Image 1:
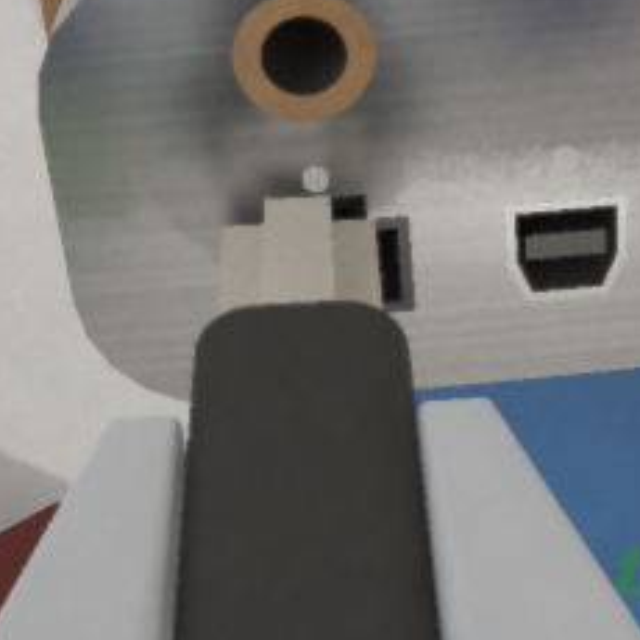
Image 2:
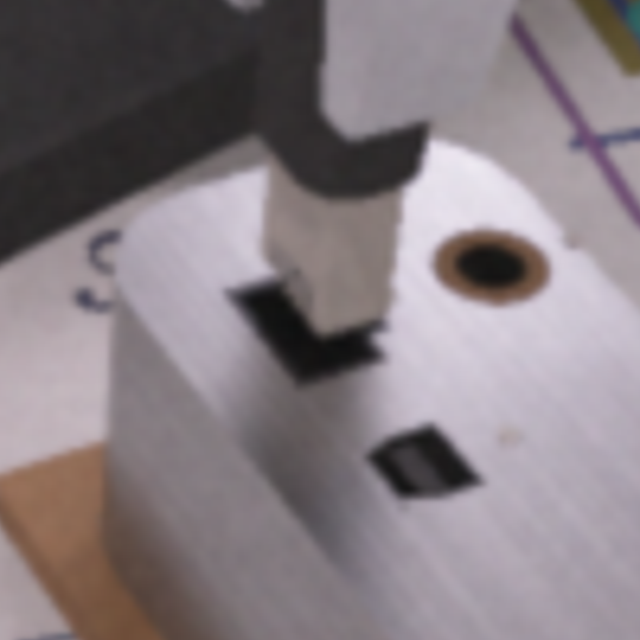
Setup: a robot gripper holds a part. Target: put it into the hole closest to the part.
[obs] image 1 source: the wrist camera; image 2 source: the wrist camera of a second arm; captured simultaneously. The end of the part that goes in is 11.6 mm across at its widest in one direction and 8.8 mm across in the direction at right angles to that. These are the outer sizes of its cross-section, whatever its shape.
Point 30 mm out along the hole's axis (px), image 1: (337, 515)
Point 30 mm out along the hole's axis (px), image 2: (334, 39)
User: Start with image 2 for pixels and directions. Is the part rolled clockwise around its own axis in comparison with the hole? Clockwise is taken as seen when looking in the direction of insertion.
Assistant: Yes
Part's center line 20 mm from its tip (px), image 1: (303, 411)
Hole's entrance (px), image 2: (304, 325)
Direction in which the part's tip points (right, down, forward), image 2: [-0.01, 0.72, 0.69]
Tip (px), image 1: (301, 257)
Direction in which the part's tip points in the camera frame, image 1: [-0.05, -0.47, 0.88]
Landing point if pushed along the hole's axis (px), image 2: (321, 305)
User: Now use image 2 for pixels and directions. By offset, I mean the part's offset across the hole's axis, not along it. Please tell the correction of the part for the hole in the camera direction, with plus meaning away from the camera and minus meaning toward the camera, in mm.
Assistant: -2.9 mm
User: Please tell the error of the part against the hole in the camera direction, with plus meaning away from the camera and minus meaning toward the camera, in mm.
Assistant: +2.9 mm
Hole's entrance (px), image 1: (325, 271)
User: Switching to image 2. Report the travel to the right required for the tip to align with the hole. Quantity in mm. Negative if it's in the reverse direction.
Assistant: -1.3
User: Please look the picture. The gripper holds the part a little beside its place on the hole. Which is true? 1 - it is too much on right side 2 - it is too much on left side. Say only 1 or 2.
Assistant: 1
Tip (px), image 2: (323, 286)
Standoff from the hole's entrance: 2.1 mm
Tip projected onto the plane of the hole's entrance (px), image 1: (300, 244)
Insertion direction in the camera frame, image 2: [-0.02, 0.72, 0.69]
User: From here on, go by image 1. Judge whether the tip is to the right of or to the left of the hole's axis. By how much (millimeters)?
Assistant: Left, 1.9 mm
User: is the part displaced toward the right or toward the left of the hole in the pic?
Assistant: toward the left
